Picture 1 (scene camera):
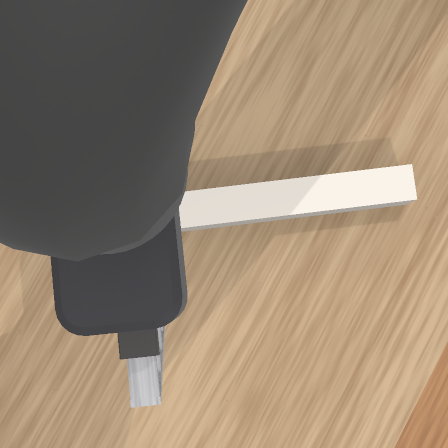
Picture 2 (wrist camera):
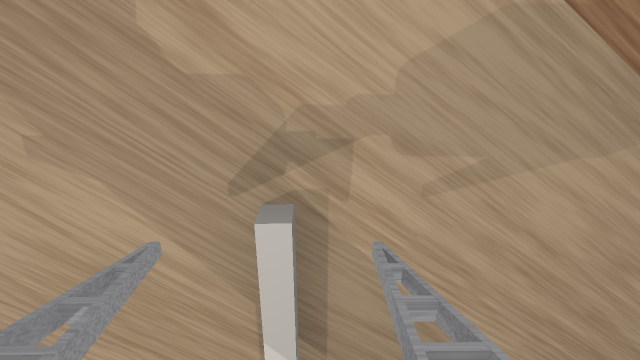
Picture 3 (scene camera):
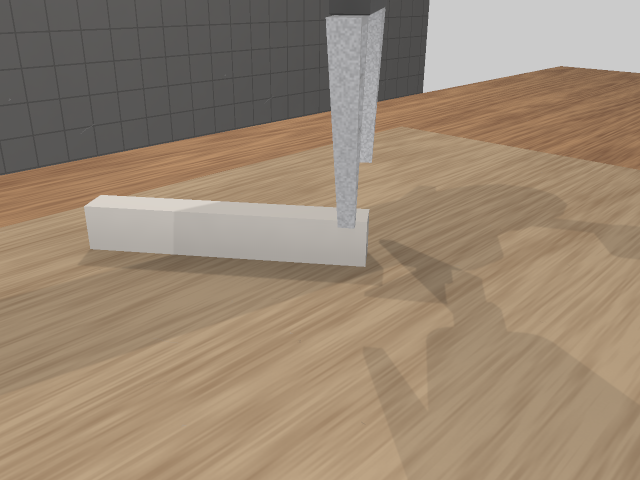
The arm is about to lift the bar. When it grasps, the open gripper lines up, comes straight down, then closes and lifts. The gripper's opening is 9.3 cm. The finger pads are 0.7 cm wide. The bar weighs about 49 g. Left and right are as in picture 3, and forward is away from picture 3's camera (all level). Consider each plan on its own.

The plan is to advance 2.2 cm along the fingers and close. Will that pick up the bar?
Yes

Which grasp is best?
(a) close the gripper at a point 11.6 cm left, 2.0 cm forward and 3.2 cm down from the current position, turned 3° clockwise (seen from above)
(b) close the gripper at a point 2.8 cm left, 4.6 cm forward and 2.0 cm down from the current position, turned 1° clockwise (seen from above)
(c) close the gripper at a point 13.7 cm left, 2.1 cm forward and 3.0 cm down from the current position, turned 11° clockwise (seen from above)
(a)

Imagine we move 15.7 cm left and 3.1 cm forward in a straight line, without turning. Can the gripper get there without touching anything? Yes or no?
Yes

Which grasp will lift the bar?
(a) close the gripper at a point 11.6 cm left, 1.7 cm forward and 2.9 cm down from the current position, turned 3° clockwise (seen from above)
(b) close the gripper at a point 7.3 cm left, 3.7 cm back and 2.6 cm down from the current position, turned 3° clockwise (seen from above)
(a)

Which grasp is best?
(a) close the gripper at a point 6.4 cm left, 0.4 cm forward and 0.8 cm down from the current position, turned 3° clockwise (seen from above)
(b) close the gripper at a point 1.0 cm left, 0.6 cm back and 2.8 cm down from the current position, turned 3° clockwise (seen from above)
(b)
